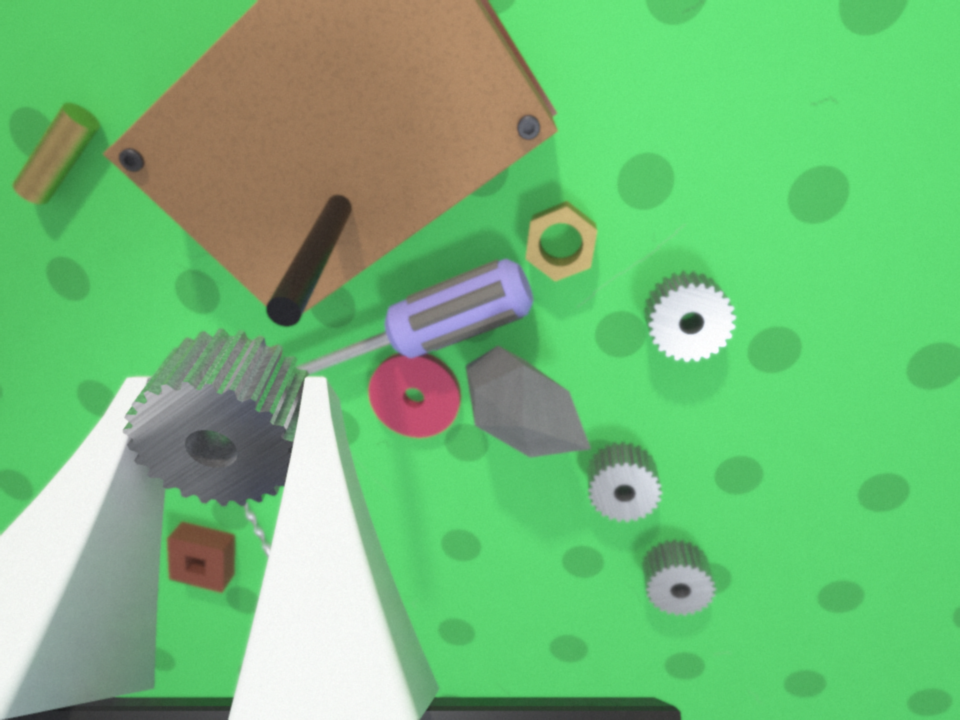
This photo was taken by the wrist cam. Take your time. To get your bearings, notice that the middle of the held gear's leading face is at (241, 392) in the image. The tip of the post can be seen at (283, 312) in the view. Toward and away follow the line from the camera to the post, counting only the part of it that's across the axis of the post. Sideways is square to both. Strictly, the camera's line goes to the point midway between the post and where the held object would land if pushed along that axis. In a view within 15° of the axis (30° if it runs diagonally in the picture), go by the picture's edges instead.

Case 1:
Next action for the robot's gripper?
It's lined up and straight, so push it straight on.
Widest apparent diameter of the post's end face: 37 px
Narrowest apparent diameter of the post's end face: 28 px
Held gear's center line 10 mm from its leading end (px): (219, 433)
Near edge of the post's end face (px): (290, 299)
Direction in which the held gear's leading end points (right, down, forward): [0.00, -0.57, 0.82]
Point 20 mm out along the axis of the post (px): (251, 371)
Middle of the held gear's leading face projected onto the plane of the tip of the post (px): (283, 313)
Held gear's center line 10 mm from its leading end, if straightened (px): (219, 433)
